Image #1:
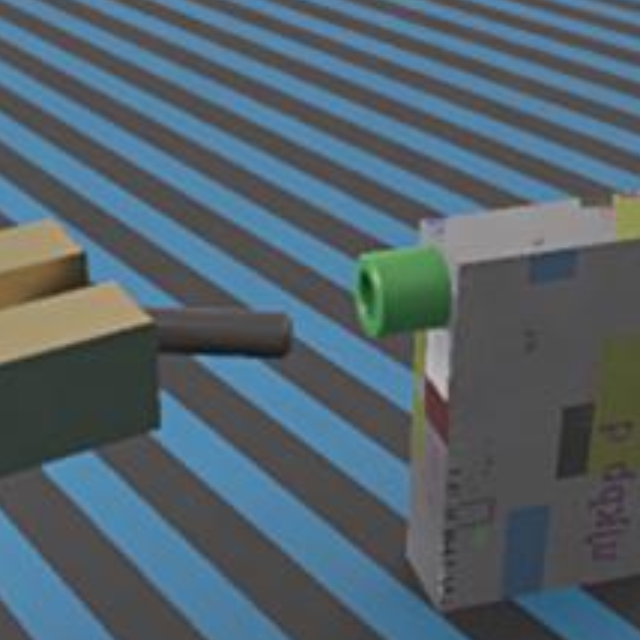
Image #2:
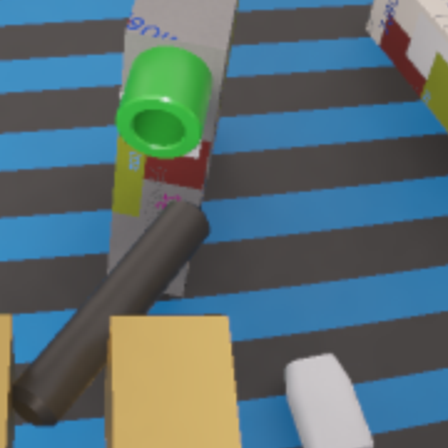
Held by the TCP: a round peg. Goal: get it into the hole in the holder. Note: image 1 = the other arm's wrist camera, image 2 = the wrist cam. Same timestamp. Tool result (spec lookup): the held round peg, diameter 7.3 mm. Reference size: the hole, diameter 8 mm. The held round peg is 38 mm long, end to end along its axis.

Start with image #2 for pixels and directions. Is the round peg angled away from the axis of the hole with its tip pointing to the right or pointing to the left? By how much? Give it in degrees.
22 degrees right
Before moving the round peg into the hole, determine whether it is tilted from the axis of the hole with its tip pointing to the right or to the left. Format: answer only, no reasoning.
right
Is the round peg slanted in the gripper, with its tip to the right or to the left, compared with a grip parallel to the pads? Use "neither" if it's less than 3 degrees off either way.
right
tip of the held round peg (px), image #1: x=291, y=335
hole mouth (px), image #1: x=366, y=297
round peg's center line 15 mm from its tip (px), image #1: x=193, y=331
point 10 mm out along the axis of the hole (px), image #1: x=305, y=306
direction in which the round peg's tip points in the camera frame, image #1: [0.98, 0.04, -0.17]
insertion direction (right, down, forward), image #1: [0.98, -0.14, 0.16]
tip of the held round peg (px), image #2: x=192, y=214
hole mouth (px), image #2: x=158, y=129
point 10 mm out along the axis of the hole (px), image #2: x=145, y=179
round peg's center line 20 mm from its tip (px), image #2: x=111, y=313
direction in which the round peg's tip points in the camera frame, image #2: [0.58, -0.56, 0.59]
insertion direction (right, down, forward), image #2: [0.24, -0.67, 0.70]
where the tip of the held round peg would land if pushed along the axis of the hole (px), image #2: x=207, y=140
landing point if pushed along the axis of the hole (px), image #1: x=383, y=322
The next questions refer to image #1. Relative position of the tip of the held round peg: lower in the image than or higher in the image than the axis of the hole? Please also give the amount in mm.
4.2 mm lower
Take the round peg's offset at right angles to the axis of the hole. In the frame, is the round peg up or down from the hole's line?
It's down from the line in the frame.
